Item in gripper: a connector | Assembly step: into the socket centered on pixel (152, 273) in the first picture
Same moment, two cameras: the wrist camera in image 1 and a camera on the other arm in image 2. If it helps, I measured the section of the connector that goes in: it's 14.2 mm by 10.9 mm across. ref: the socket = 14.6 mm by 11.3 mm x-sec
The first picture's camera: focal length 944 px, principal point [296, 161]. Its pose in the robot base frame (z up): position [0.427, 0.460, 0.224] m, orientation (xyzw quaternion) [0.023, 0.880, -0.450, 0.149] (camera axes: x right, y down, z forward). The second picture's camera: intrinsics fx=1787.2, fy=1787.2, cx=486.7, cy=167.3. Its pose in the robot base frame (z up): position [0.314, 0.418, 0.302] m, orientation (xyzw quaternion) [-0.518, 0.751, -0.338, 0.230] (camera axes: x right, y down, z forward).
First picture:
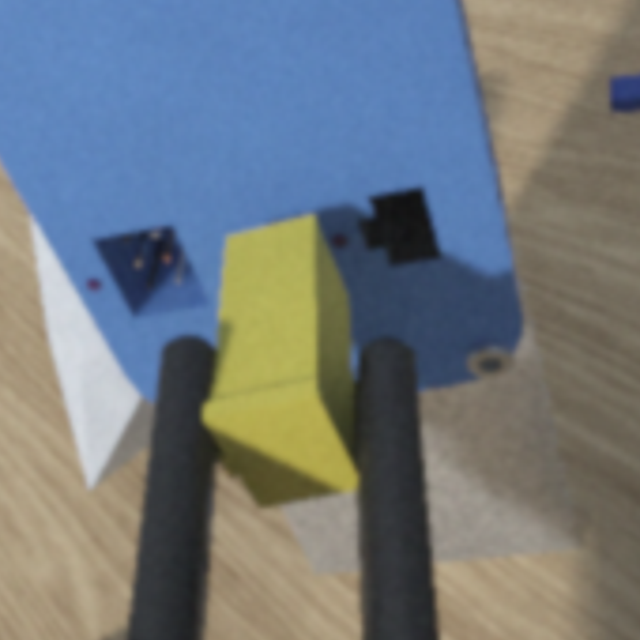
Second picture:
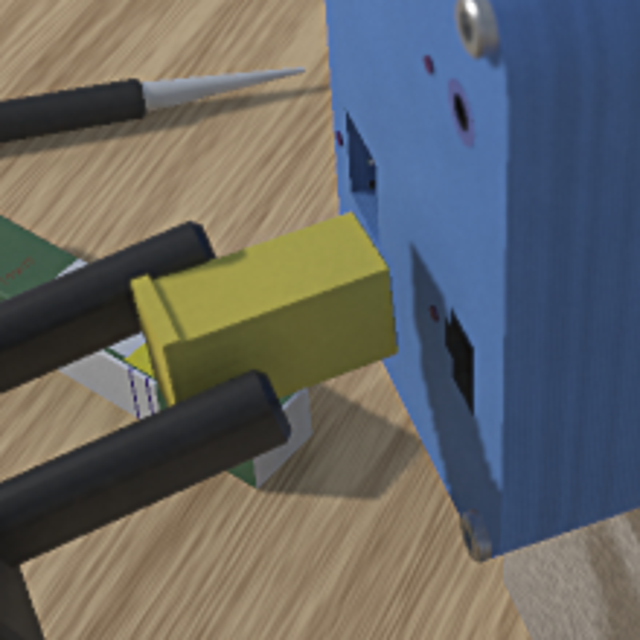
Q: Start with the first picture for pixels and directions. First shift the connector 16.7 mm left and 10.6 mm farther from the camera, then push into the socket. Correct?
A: Not yet. Tilt the connector's rear end 4° left, pivoting on its tip. Then make that move, and push it straight in.
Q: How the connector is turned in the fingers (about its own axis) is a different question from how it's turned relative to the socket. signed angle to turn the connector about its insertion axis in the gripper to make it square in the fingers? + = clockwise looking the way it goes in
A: +19°
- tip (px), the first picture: [288, 265]
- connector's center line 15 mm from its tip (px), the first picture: [287, 360]
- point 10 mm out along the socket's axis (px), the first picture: [136, 328]
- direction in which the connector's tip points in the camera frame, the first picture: [0.00, -0.60, 0.80]
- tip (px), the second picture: [376, 282]
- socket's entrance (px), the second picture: [362, 178]
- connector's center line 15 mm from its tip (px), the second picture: [257, 325]
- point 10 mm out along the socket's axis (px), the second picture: [287, 198]
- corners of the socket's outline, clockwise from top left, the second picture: [345, 108], [375, 162], [379, 248], [350, 192]
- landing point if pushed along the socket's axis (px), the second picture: [417, 270]
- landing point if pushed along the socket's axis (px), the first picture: [291, 237]
